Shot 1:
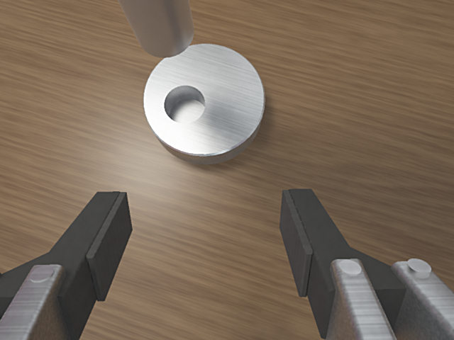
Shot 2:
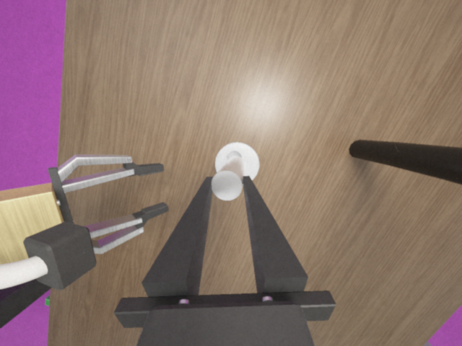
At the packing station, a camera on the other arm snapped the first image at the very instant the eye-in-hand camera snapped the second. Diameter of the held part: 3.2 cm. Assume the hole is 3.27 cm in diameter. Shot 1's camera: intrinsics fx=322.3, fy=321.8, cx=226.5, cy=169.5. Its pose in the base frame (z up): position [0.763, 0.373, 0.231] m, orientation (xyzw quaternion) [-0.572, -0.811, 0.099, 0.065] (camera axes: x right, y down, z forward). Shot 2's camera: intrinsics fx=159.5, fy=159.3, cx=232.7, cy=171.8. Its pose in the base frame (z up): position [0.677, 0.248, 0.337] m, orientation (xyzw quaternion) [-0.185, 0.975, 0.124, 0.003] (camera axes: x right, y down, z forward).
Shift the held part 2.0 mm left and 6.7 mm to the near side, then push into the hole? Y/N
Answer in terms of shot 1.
No. Swing the held part's rear end 3 degrees to the far side, pivoting on its tip. Then make that move, and slide it straight in.
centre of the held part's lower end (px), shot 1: x=165, y=31
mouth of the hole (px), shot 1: x=184, y=104
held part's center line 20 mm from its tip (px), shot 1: x=157, y=7
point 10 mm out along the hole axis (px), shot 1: x=182, y=98
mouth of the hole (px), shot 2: x=234, y=158
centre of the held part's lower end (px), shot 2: x=236, y=165
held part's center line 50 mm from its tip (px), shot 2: x=232, y=172
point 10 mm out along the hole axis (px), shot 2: x=234, y=158
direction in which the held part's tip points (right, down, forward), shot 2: [0.11, -0.24, 0.97]
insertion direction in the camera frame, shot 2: [0.05, -0.24, 0.97]
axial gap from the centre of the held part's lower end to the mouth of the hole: 78.3 mm
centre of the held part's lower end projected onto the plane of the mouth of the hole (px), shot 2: x=237, y=158
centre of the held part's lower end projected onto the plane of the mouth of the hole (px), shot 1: x=184, y=96

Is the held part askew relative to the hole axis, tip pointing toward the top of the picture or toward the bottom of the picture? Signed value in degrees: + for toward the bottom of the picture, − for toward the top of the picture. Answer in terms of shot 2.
0

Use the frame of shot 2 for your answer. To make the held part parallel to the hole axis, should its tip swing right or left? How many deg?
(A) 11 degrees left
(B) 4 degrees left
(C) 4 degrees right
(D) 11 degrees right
B

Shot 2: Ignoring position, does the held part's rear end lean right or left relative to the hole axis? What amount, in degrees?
left, 4 degrees
